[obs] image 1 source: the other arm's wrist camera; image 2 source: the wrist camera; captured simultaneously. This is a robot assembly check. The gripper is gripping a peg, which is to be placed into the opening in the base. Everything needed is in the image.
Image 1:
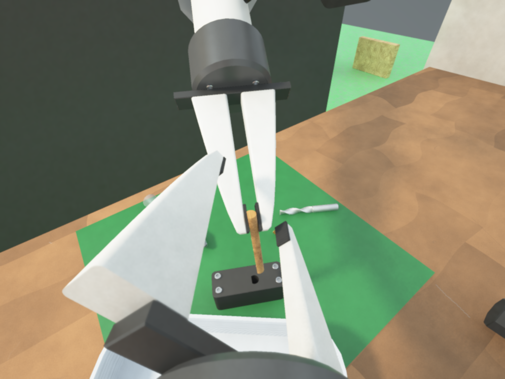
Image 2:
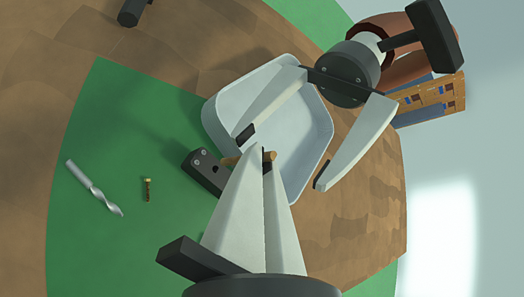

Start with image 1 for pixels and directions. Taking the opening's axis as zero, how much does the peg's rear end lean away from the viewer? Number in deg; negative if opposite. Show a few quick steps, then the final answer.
If it were straight, the peg would be seen about 29° from end-on
It's seen about 32° from end-on
Its rear end leans 32 - 29 = 3° away from the viewer, so its tip points toward the viewer
Final answer: 3
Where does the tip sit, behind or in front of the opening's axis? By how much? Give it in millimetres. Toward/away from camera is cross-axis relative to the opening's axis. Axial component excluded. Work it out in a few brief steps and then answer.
Image 1: tip at (259, 269), opening at (254, 279)
Image 2: tip at (223, 162), opening at (215, 169)
Let g be the gap along the axis, d the offset away from image 1's camera, and s the offset to the right in image 1
s ≈ 4.5 mm
In image 1 it looks 7.3 mm out along the axis: 0.45 g + 0.89 d - 0.02 s = 7.3
In image 2 it looks 8.7 mm out along the axis: 0.52 g - 0.74 d - 0.44 s = 8.7
Solving: g = 18.8 mm, d = -1.2 mm
Final answer: 1.2 mm in front
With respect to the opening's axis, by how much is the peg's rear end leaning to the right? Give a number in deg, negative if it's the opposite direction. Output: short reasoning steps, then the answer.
Tip at (259, 269)
50 mm back along its center line: (252, 228)
If it were straight, that would be at (258, 231)
The difference has a component of 5.6 px to the left
At about 1.5 px/mm, that's 5.6 / 1.5 = 3.7 mm
Its rear end leans asin(3.7 / 50) = 4° that way, so its tip points to the right
Final answer: -4
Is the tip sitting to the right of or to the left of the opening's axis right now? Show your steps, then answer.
Tip at (259, 269), opening at (254, 279)
Gap along the axis ≈ 18.9 mm
Pushed straight in, it lands at (259, 280)
Its miss has a component of 5.3 px to the right
Scale that way ≈ 1.17 px/mm
Offset = 5.3 / 1.17 = 4.5 mm
Final answer: right
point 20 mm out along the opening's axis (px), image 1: (253, 267)
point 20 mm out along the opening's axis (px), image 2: (226, 166)
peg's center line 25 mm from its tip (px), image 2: (239, 160)
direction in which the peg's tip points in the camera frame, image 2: [-0.68, 0.12, 0.72]
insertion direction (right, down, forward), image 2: [-0.67, 0.21, 0.72]
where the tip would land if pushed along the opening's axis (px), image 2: (213, 165)
